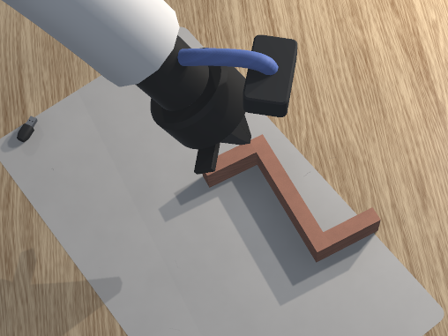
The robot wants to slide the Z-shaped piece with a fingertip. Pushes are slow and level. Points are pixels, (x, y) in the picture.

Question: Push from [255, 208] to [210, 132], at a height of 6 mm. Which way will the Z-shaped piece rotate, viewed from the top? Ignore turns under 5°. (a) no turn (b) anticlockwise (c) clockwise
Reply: c
